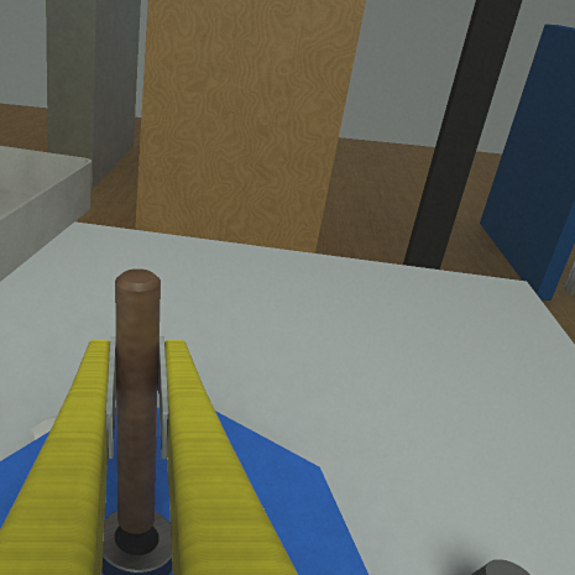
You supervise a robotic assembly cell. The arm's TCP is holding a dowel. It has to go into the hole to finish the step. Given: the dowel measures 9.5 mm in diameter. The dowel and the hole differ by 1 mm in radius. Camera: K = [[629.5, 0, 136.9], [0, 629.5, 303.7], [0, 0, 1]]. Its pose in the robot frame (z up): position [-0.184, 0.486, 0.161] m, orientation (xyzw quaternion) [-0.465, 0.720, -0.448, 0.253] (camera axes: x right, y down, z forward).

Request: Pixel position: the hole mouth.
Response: (136, 537)
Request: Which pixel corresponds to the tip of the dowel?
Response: (136, 522)
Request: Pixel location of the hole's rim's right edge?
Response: (159, 538)
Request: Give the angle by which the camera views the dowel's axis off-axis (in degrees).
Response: 43 deg
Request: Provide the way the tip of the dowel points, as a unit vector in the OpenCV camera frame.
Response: [-0.01, 0.88, 0.47]
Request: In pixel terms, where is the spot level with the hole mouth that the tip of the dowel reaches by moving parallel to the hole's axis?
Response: (135, 527)
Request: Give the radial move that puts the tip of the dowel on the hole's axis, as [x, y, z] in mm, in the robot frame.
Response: [-2.8, 1.0, 0.0]
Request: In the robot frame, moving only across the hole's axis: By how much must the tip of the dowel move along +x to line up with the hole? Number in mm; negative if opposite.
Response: -2.8
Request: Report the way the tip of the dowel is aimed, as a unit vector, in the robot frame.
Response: [-0.02, -0.04, -1.00]
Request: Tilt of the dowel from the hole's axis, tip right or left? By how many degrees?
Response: right, 3 deg
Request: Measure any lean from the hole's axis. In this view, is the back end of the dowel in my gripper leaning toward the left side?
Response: Yes
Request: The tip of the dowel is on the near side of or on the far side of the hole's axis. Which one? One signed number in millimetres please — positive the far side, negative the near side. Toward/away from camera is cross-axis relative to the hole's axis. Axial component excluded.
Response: +2.9
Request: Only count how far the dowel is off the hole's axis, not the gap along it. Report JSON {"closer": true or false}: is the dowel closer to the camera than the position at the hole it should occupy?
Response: {"closer": false}
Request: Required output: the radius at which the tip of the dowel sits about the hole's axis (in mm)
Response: 3.0 mm
